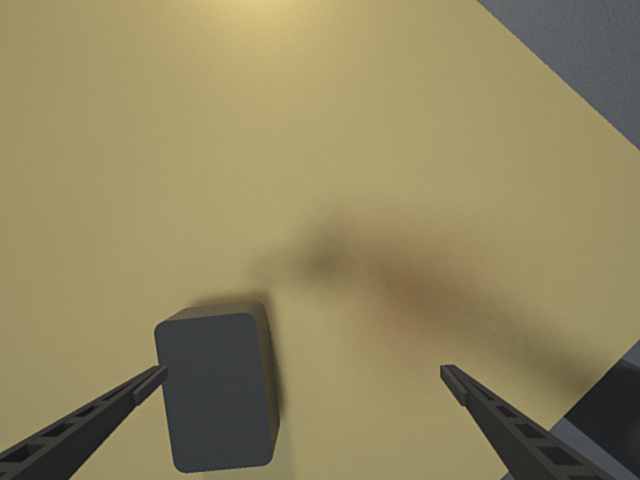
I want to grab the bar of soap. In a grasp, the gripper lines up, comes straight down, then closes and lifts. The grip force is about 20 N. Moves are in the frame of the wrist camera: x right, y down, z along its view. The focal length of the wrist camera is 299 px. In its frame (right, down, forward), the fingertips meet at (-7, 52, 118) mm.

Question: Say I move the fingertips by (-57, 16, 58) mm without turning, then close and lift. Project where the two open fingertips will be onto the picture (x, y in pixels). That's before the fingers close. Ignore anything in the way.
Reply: (120, 355) and (301, 355)

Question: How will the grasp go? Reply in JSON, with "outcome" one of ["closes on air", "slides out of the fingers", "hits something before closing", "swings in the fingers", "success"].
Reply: {"outcome": "success"}
